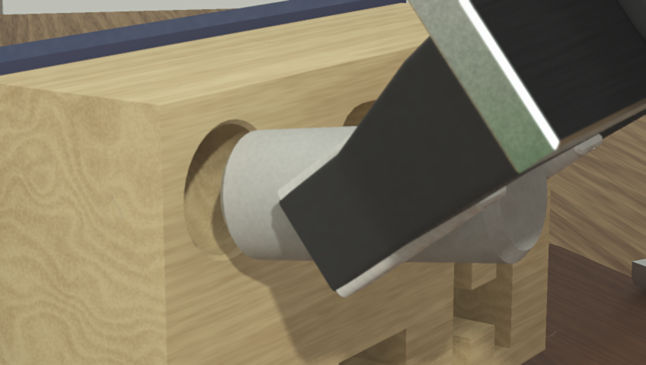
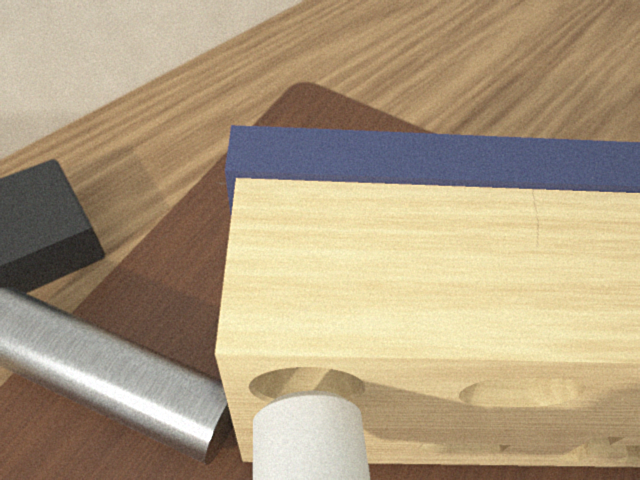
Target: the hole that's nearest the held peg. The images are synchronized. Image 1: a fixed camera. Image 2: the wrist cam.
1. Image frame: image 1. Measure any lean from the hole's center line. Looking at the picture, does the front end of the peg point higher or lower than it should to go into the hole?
lower
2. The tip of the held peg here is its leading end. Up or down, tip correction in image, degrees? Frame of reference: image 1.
Up 8.5°
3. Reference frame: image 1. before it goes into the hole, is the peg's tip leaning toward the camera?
yes
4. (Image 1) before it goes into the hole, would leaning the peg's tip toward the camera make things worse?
yes
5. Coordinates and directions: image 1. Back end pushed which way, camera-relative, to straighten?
Toward the camera.
